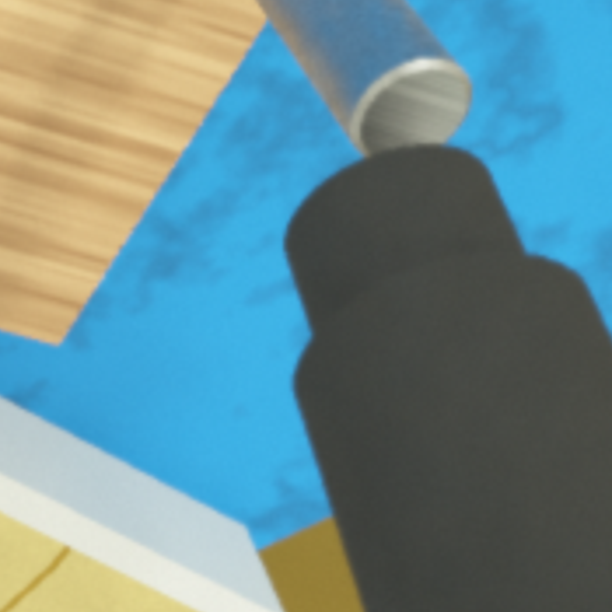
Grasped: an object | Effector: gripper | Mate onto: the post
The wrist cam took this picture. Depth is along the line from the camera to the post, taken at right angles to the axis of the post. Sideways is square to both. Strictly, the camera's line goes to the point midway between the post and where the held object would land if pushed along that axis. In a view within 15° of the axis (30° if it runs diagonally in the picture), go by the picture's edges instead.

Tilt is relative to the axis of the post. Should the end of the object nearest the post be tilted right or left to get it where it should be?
left

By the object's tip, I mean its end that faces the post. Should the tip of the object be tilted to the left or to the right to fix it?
The tip should be tilted to the left.

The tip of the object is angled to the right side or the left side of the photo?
It is angled to the right side.

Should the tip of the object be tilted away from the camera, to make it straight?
Yes

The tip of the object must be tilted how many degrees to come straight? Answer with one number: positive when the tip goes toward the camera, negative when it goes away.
-8°

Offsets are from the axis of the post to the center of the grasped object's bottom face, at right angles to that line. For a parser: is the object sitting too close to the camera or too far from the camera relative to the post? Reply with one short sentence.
It is too far from the camera.

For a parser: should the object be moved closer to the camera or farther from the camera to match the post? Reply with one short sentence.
It should be moved closer to the camera.

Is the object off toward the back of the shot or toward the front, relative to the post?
Toward the back

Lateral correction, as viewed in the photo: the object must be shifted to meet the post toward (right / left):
Right
